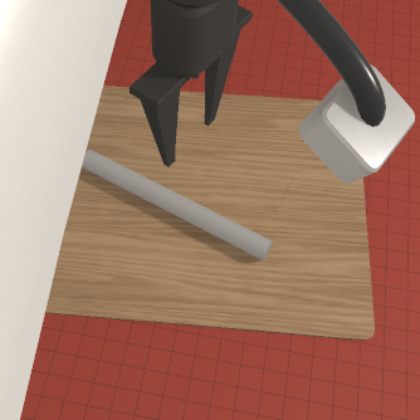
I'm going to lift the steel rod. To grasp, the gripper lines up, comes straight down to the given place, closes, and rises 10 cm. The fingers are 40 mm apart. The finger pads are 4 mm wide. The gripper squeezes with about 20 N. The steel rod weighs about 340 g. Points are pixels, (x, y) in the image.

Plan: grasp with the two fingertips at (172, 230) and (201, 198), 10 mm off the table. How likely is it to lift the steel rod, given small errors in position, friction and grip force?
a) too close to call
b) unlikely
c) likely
a
